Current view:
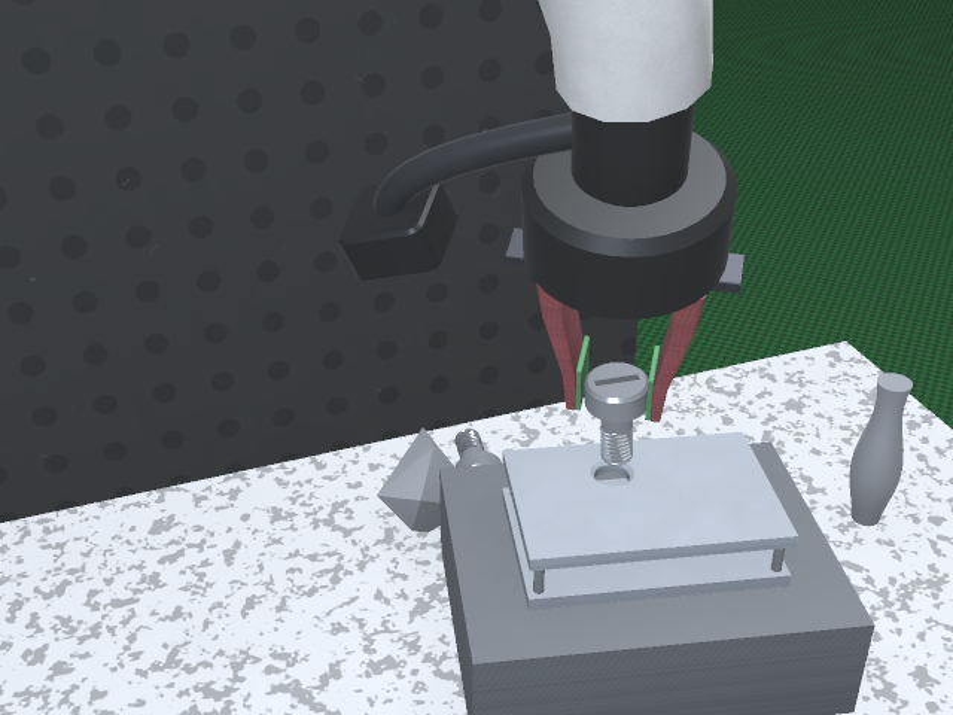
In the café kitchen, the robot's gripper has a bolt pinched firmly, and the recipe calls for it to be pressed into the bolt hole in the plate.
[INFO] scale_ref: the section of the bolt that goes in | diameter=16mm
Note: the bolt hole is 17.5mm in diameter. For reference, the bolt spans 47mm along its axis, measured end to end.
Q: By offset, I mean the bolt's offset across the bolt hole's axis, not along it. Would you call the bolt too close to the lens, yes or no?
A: No
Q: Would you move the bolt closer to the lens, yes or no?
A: Yes
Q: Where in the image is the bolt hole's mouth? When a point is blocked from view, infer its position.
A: [612, 472]
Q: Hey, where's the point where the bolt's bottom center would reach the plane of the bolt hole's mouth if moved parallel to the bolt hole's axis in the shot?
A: [615, 468]
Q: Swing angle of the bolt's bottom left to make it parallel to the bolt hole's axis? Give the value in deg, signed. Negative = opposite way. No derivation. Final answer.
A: 3
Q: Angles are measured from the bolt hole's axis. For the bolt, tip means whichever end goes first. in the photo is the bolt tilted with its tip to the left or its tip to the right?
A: right
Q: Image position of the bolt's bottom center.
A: [616, 455]
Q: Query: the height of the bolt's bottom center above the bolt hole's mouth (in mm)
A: 8
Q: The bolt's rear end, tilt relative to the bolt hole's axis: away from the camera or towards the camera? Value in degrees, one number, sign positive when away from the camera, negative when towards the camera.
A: -6
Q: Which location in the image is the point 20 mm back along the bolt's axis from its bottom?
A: [616, 424]
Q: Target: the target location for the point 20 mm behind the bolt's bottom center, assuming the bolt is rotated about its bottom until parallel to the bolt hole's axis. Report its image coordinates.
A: [619, 422]
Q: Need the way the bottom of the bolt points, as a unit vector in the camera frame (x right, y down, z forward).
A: [0.07, 0.79, 0.61]
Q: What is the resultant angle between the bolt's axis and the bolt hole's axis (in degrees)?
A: 7
